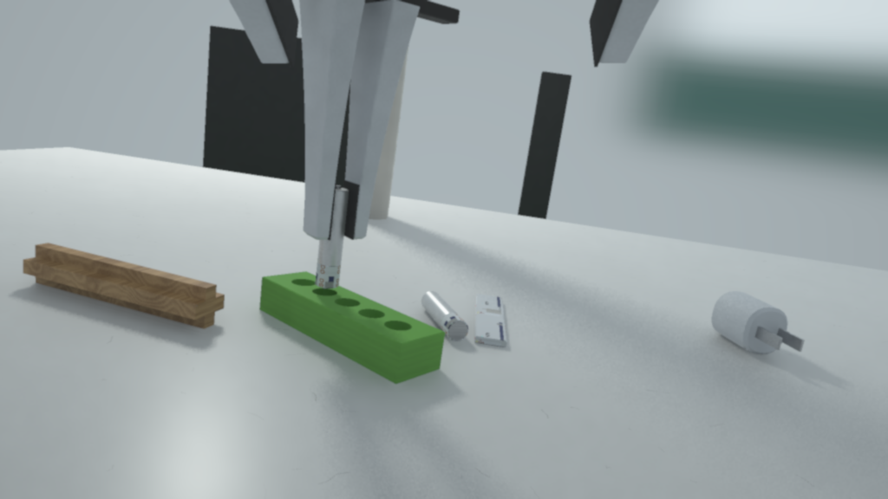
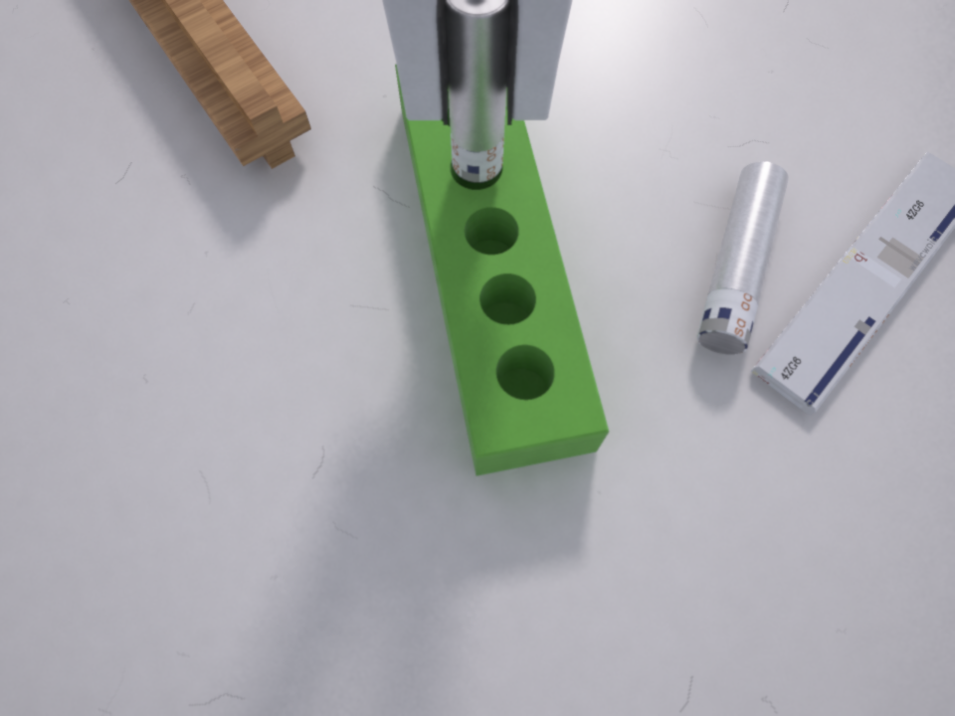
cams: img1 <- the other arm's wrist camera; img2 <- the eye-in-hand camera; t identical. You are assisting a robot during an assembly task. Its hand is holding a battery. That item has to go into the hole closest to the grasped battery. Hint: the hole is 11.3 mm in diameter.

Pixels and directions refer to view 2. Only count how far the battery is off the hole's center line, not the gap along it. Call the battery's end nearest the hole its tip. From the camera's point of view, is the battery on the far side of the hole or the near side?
The near side
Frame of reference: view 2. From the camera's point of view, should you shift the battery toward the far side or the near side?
The far side
